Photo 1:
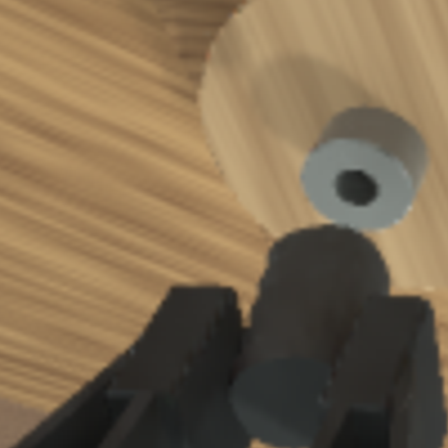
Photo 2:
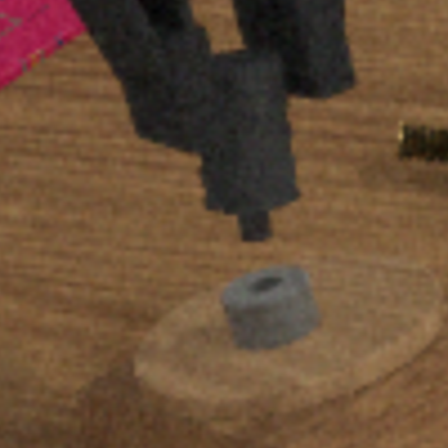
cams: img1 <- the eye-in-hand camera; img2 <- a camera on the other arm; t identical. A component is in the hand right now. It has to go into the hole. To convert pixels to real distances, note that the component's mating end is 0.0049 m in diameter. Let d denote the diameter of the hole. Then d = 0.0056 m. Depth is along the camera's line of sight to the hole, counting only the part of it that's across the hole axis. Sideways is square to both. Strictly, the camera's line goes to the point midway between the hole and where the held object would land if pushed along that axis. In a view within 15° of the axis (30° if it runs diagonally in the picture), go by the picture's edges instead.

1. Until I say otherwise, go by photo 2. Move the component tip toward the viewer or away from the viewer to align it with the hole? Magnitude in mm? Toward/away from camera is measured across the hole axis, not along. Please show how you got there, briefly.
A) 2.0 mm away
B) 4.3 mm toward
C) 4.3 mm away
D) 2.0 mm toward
Photo 2: tip at (256, 238), hole at (263, 284)
Photo 1: tip at (337, 243), hole at (356, 187)
Let g be the gap along the axis, d the offset away from photo 2's camera, and s the offset to the right in photo 2
s ≈ 0.9 mm
In photo 2 it looks 7.1 mm out along the axis: 0.93 g + 0.36 d = 7.1
In photo 1 it looks 6.9 mm out along the axis: 0.64 g - 0.77 d - 0.05 s = 6.9
Solving: g = 8.4 mm, d = -2.0 mm
Answer: A

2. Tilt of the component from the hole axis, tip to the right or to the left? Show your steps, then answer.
Tip at (256, 238)
20 mm back along its center line: (239, 107)
If it were straight, that would be at (221, 113)
The difference has a component of 19.2 px to the right
At about 6.85 px/mm, that's 19.2 / 6.85 = 2.8 mm
Its rear end leans asin(2.8 / 20) = 8° that way, so its tip points to the left
Answer: Left

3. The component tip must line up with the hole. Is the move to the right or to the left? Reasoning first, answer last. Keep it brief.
Tip at (256, 238), hole at (263, 284)
Gap along the axis ≈ 8.4 mm
Pushed straight in, it lands at (270, 287)
Its miss has a component of 5.6 px to the right
Scale that way ≈ 6.51 px/mm
Offset = 5.6 / 6.51 = 0.9 mm
Answer: Left

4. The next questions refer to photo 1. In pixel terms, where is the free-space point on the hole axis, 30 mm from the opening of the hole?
(271, 350)

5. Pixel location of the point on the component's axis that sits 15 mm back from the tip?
(315, 326)

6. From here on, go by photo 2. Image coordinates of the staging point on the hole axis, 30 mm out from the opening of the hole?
(212, 101)

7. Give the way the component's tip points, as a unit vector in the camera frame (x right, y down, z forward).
[0.14, 0.93, 0.34]

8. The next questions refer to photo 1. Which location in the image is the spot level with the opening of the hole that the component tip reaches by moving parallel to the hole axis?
(358, 202)

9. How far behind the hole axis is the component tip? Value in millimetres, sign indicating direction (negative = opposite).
+2.0

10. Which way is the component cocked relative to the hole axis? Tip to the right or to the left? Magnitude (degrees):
Left, 8°

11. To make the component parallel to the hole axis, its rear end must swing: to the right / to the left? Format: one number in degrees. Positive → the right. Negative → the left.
-8
